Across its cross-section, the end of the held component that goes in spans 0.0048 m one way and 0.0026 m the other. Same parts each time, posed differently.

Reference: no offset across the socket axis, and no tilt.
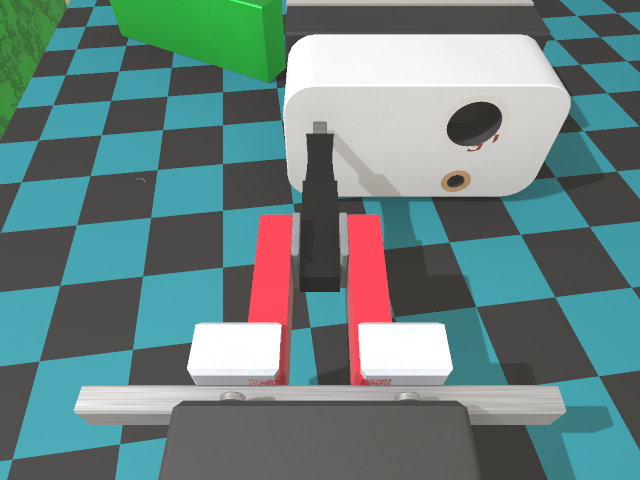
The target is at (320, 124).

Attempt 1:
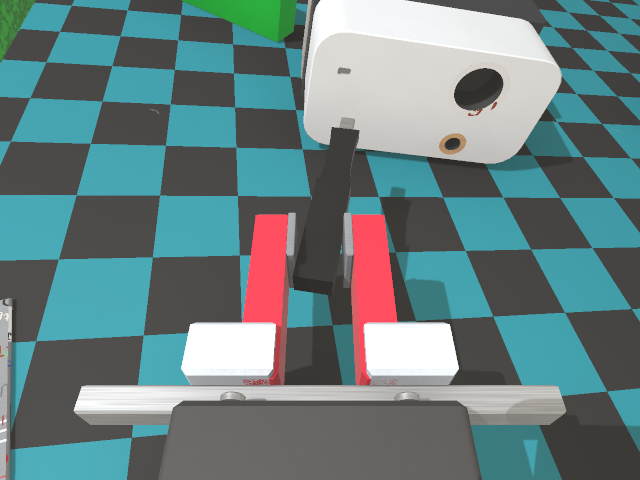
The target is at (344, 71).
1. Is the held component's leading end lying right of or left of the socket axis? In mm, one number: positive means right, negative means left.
0.2

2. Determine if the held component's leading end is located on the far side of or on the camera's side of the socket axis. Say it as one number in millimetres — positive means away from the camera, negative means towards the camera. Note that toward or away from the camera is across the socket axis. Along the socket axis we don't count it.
1.3

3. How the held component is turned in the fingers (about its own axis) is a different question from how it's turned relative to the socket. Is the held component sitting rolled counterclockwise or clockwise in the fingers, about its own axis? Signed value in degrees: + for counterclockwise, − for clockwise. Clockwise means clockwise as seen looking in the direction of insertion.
0

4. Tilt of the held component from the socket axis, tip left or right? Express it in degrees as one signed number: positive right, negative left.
10

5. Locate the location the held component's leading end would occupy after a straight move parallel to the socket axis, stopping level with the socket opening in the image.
(344, 74)

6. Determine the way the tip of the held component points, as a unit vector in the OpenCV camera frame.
[0.17, -0.80, 0.57]

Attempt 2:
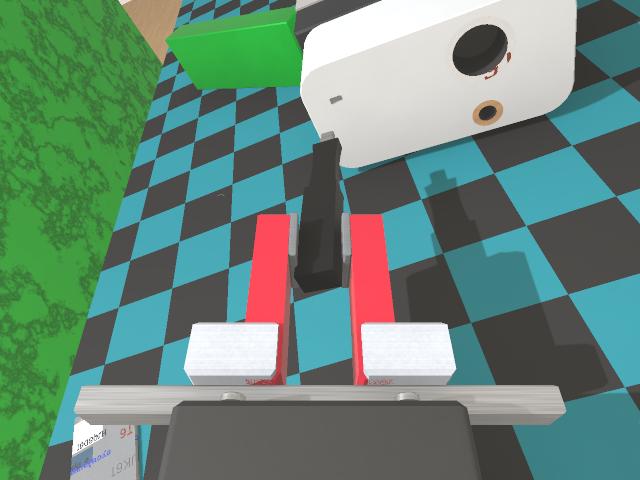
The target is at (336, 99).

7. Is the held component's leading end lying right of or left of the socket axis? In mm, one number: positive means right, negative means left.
-3.1

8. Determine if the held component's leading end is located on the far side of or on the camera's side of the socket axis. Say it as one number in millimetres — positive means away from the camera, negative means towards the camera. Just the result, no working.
-0.5

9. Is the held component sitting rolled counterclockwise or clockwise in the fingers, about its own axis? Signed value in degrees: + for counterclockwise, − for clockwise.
21

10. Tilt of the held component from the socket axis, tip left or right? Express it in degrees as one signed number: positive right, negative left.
2

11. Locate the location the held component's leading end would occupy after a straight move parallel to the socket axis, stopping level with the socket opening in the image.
(328, 98)

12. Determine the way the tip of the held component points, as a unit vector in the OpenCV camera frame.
[0.05, -0.73, 0.68]

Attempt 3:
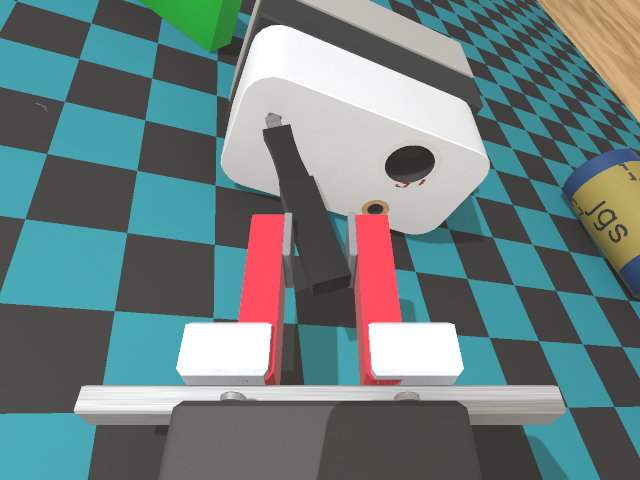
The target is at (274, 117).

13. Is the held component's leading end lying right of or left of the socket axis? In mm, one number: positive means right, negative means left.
-0.8

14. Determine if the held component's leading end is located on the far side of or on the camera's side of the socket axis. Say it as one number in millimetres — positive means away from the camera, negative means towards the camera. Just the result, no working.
-1.3

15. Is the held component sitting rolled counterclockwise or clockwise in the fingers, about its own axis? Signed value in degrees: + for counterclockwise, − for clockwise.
-1

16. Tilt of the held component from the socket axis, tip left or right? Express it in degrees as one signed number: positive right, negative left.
-18

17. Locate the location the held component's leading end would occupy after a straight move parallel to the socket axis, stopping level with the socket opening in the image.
(272, 113)

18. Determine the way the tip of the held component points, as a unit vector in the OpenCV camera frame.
[-0.29, -0.81, 0.51]

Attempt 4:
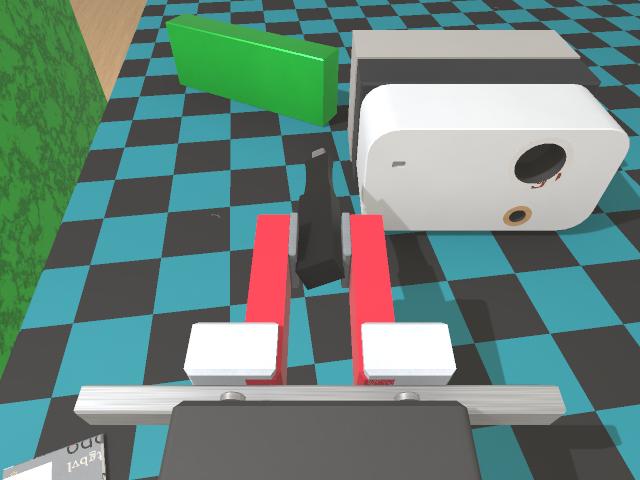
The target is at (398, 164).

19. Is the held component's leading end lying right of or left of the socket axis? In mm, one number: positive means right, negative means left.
-29.6

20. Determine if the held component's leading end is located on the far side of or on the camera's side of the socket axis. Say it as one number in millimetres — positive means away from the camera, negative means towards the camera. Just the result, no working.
-12.3

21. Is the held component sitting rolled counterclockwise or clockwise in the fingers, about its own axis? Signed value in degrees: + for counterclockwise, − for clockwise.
24

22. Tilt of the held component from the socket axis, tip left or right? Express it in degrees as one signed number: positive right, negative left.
-1

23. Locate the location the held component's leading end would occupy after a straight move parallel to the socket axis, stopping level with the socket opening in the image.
(318, 148)

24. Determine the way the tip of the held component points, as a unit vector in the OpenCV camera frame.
[-0.01, -0.62, 0.79]

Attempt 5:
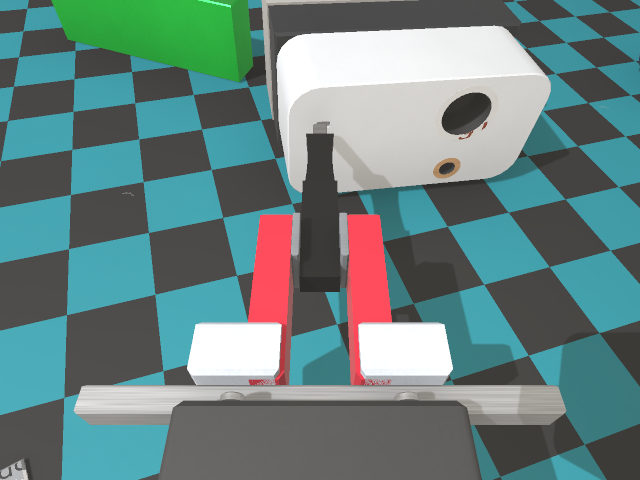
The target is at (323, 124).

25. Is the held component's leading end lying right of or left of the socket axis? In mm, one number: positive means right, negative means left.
-1.3

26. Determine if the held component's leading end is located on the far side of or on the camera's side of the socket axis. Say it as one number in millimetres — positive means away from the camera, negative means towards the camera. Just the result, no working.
-1.5

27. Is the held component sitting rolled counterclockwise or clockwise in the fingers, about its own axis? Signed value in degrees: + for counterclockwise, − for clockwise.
0

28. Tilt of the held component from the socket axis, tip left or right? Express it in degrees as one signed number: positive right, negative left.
9

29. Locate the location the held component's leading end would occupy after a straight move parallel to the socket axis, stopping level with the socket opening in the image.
(318, 122)

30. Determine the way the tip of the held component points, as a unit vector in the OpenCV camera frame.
[0.00, -0.78, 0.63]
